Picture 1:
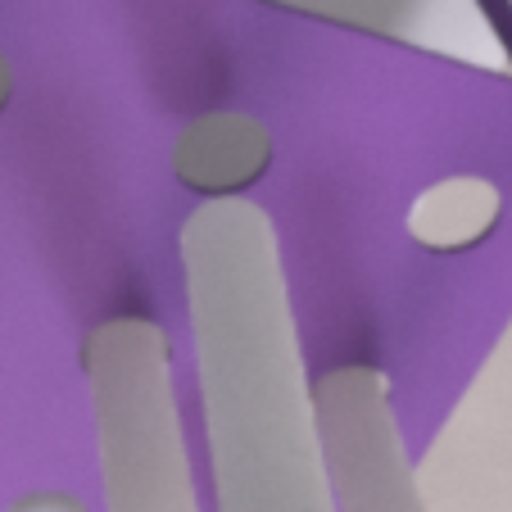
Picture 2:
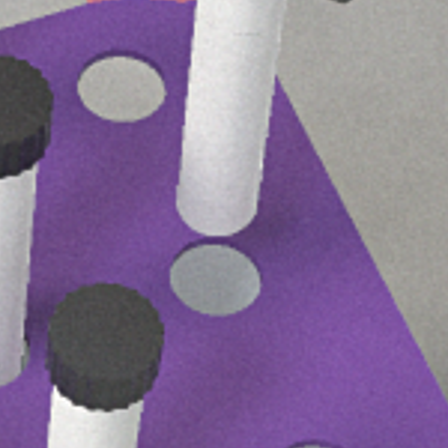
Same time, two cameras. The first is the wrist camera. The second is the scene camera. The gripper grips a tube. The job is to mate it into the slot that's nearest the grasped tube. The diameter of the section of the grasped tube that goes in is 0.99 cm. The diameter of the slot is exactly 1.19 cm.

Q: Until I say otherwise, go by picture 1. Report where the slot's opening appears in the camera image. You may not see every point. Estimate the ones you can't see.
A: [222, 155]

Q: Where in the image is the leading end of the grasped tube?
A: [226, 230]

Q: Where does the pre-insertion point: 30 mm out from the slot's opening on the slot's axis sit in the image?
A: [268, 323]

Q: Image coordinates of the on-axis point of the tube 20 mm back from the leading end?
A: [247, 351]

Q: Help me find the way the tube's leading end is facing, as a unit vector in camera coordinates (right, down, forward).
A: [-0.20, -0.53, 0.82]

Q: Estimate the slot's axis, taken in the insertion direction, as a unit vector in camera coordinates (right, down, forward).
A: [-0.25, -0.54, 0.80]

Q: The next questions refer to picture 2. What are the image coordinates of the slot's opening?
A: [215, 275]

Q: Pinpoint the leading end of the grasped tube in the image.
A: [216, 207]

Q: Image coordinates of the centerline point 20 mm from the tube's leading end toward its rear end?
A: [228, 106]

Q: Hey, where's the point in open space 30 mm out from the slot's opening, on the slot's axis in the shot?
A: [241, 139]

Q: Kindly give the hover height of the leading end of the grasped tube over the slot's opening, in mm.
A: 14 mm

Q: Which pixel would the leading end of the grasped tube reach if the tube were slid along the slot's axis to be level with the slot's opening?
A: [205, 268]

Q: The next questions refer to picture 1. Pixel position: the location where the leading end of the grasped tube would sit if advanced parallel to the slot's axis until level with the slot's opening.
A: [207, 157]

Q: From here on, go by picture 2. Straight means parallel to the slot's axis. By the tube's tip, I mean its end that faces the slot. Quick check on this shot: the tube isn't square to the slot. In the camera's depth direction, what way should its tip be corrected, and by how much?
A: Away from the camera, 2°

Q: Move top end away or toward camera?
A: toward

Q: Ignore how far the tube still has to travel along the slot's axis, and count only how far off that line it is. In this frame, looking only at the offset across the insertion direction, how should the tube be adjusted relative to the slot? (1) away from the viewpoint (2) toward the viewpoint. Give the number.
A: 2

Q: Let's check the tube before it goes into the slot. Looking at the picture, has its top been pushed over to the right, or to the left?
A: Left

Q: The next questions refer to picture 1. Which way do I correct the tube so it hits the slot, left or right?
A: right

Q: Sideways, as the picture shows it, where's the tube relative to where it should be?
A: Too far left
